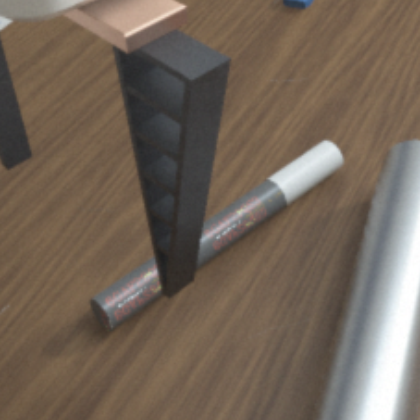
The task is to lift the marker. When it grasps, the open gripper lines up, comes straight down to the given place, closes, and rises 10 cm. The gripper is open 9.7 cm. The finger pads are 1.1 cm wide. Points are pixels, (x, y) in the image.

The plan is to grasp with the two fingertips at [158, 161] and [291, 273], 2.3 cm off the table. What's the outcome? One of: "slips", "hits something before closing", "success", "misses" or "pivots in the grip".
misses
